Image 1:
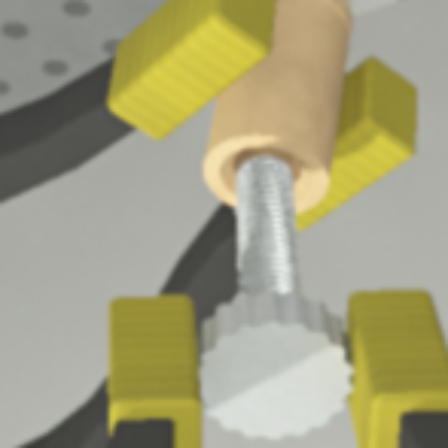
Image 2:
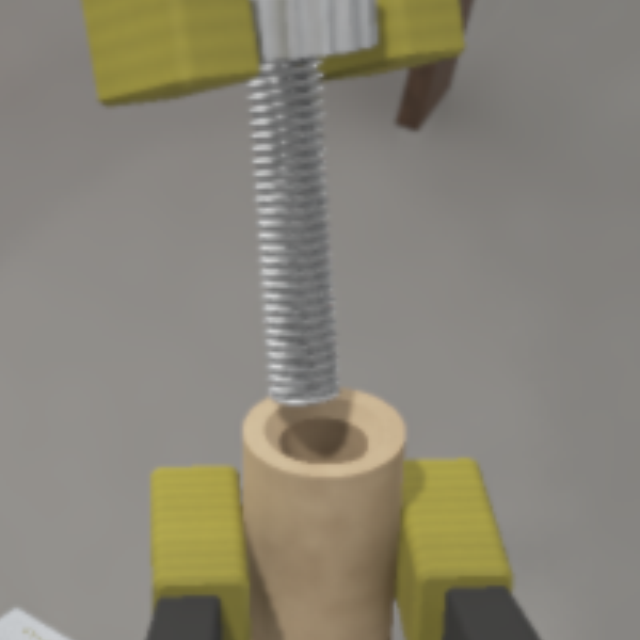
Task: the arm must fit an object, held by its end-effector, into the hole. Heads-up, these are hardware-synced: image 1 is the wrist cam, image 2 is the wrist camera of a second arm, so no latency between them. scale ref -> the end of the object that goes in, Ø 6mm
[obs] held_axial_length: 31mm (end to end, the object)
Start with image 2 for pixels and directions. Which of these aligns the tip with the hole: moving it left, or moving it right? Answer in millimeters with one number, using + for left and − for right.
-1.6
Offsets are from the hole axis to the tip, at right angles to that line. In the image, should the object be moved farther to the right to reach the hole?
Yes
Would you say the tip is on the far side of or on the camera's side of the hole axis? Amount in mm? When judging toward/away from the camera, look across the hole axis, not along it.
1.7 mm to the far side
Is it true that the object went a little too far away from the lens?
Yes
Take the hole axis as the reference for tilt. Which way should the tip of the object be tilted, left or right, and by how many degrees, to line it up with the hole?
Left, 5 degrees
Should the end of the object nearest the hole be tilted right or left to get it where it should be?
left
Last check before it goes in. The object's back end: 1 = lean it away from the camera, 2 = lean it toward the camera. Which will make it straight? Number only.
2
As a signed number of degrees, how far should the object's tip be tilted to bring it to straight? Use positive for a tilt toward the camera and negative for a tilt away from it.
-17°
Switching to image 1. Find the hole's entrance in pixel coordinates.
(265, 176)
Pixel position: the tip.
(264, 177)
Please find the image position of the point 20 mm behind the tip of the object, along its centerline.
(269, 301)
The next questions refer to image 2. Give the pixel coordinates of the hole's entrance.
(324, 430)
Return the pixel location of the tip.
(304, 396)
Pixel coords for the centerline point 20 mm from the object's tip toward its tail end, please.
(288, 145)
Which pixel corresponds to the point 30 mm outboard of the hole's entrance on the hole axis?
(335, 76)
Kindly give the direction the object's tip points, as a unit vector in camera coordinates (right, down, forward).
[0.08, 0.92, 0.38]
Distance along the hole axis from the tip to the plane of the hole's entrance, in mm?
2.1 mm
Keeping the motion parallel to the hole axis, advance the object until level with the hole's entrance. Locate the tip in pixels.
(304, 417)
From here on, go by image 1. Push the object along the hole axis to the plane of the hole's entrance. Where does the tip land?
(267, 162)
